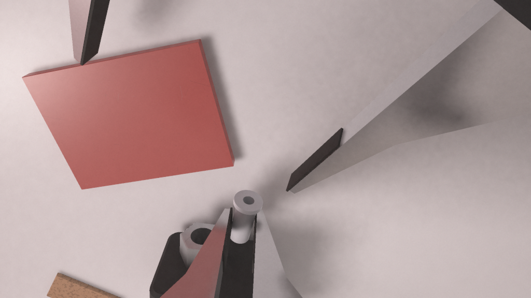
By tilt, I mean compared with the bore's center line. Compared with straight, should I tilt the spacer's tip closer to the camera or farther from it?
Closer to the camera.
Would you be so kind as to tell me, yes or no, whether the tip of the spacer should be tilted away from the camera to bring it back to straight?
No
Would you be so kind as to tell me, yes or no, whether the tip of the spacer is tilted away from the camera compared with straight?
Yes
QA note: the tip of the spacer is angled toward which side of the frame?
Left
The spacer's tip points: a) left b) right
a
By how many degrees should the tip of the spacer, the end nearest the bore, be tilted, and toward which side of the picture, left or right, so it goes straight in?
5° to the right
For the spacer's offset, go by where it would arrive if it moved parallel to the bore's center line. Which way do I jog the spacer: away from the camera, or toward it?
toward
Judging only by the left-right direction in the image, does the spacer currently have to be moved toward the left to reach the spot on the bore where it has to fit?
Yes
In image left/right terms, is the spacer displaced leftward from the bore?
No
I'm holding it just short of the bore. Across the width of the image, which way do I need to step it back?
To the left.
